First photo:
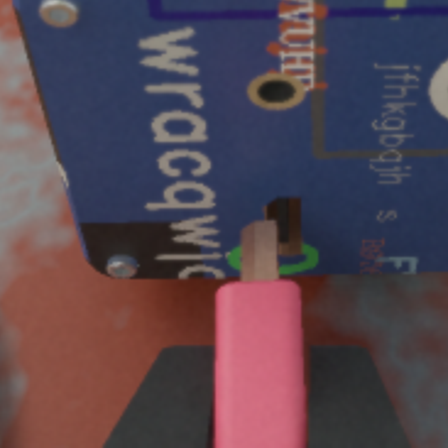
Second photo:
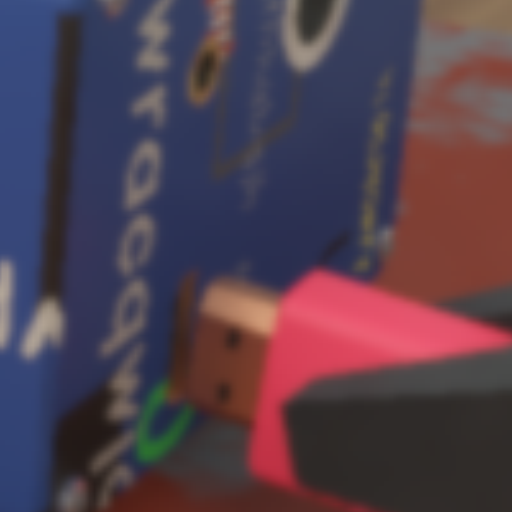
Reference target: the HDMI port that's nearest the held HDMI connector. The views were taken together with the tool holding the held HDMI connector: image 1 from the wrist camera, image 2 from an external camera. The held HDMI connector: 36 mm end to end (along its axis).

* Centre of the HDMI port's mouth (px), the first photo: [283, 227]
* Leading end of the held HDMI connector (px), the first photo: [260, 245]
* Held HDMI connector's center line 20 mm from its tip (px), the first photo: [262, 409]
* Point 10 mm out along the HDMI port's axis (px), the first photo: [282, 299]
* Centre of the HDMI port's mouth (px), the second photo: [179, 340]
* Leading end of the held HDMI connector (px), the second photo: [199, 344]
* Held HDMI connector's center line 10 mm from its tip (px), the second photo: [289, 375]
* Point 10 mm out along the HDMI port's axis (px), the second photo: [268, 366]
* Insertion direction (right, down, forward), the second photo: [-0.86, -0.31, 0.41]
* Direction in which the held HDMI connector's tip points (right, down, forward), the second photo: [-0.87, -0.35, 0.34]
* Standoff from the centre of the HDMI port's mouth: 3.6 mm
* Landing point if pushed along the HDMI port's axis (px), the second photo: [168, 335]
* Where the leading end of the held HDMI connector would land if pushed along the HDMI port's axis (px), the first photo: [260, 220]
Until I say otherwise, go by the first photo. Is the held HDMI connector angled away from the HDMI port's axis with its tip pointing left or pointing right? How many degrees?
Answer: Left, 2°
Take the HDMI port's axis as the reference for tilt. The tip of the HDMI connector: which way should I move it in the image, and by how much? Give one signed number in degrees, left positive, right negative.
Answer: -2°
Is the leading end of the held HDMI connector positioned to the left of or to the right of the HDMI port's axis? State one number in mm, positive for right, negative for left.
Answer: -3.0
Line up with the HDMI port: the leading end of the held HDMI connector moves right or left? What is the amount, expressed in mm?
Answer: Right, 3.0 mm
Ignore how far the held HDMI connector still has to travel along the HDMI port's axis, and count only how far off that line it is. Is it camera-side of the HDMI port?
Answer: Yes.
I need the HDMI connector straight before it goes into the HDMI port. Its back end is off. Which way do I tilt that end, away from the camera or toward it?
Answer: Toward the camera.
